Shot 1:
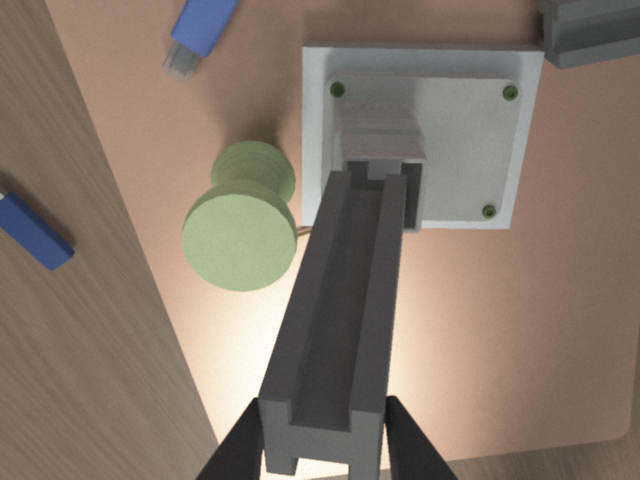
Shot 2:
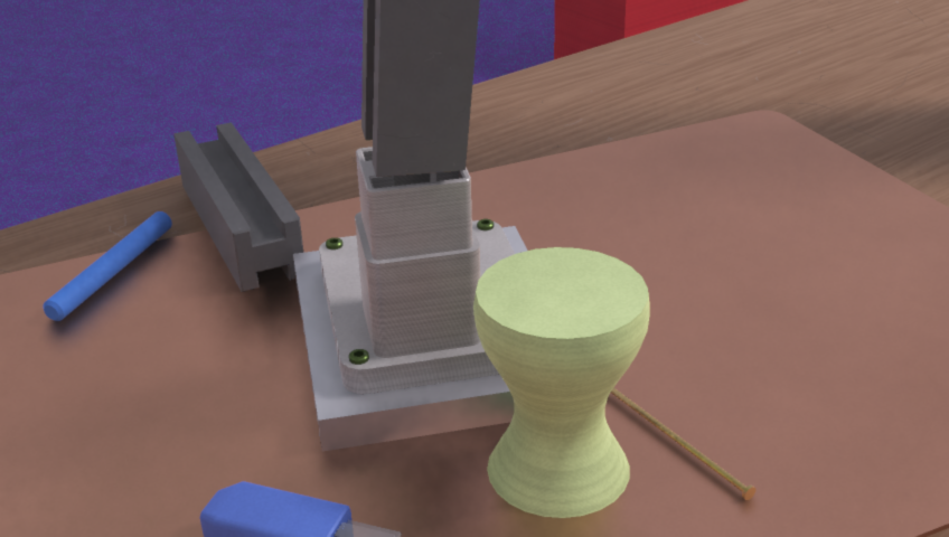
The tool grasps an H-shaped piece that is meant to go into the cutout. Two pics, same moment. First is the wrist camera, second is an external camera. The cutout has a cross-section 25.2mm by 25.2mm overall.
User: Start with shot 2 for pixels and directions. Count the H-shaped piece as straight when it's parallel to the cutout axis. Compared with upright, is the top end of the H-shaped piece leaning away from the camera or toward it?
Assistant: toward

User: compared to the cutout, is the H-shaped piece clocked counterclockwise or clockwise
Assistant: counterclockwise

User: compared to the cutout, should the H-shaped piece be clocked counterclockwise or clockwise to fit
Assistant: clockwise

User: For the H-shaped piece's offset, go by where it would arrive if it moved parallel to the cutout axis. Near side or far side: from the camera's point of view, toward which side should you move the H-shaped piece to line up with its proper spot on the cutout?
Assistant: Far side

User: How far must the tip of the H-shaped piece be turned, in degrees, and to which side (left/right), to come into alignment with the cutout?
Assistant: 5 degrees, right

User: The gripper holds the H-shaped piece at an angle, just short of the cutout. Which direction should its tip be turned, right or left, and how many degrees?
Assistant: Right, 5 degrees
